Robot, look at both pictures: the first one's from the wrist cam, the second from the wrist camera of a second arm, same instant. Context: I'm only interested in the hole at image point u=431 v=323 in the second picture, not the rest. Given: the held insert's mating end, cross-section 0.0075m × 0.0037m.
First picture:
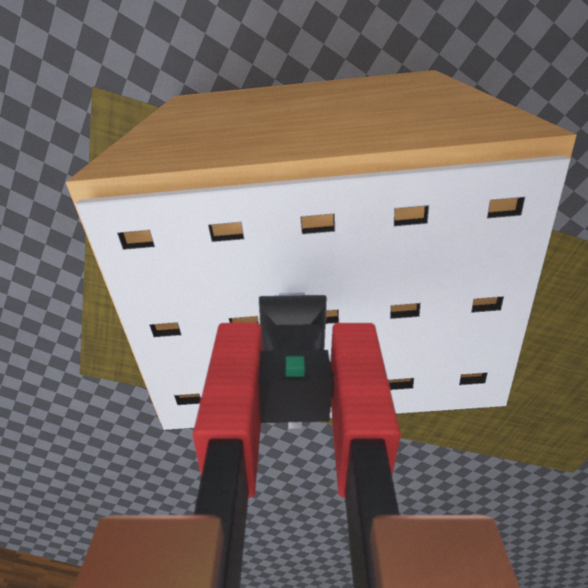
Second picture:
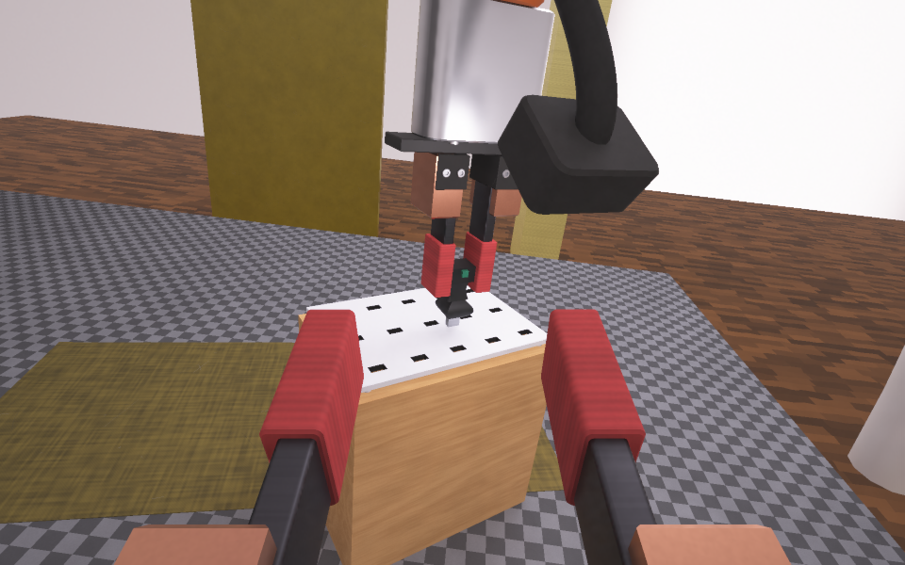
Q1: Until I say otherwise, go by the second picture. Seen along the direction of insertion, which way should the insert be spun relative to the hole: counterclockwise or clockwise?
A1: It should be spun counterclockwise.
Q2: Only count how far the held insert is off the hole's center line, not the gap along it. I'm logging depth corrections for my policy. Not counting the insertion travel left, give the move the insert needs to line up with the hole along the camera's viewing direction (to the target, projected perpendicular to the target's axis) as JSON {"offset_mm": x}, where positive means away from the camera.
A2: {"offset_mm": 2.9}
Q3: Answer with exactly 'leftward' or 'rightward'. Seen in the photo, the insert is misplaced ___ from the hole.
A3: rightward
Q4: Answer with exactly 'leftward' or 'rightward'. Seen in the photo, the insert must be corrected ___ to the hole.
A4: leftward
